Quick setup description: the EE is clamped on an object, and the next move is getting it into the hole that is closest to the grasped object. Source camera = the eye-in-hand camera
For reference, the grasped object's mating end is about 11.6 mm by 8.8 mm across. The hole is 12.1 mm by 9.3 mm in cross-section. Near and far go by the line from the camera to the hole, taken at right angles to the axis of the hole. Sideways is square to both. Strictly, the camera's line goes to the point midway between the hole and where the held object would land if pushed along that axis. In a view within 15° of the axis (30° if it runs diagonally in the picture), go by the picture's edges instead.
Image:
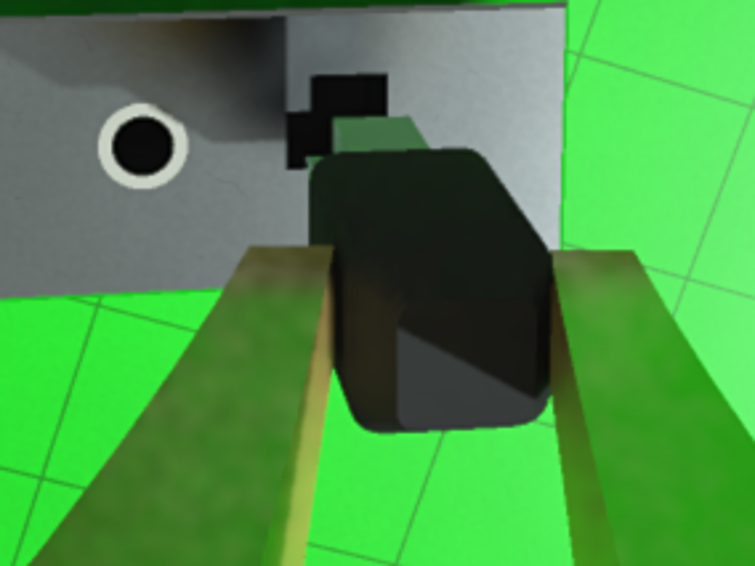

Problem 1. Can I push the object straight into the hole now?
Yes. It's lined up and straight, so guide it straight in.
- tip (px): (370, 181)
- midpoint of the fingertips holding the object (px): (441, 301)
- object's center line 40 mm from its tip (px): (455, 343)
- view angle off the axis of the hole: 18 degrees
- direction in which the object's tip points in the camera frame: [-0.17, -0.26, 0.95]
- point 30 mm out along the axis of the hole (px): (402, 239)
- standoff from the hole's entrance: 13.1 mm
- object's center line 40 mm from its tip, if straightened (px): (456, 343)
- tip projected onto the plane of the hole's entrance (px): (349, 140)
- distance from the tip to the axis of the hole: 0.2 mm
